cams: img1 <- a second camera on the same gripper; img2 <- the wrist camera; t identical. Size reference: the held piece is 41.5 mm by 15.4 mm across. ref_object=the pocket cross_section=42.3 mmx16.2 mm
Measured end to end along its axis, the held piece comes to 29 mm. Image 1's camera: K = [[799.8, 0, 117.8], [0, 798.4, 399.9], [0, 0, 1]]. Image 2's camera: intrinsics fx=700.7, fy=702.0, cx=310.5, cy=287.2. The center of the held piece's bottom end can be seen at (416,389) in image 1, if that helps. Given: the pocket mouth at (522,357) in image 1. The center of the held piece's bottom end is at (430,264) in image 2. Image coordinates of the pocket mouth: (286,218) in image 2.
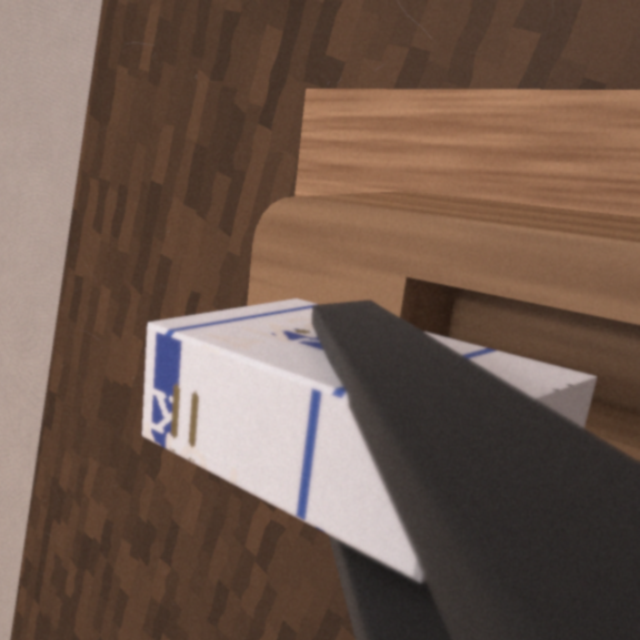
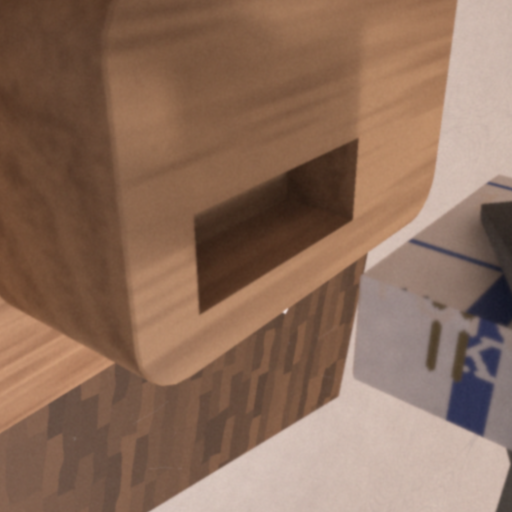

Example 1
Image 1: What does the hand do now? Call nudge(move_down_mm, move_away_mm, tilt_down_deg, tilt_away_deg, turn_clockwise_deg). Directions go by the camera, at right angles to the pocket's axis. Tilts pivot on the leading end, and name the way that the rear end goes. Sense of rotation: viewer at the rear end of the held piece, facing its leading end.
nudge(-0.1, -0.4, 0, 0, 0)
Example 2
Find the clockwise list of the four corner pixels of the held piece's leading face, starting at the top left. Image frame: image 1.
(301,302), (592,379), (562,499), (291,395)
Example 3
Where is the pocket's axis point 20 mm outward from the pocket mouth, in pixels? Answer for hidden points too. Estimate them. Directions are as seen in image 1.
(444,379)
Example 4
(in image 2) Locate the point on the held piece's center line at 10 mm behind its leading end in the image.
(495,286)
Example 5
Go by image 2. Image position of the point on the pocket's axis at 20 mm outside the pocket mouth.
(393,254)
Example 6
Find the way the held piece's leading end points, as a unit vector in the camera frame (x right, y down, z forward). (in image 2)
[-0.81, -0.32, 0.48]
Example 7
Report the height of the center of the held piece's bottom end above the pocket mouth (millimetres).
26.0 mm
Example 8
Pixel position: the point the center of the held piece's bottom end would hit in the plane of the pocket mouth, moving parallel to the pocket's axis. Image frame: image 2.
(287,216)
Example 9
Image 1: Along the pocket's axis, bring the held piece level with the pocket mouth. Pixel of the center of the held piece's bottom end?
(520,358)
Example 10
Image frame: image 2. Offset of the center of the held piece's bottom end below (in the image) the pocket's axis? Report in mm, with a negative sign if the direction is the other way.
-0.4
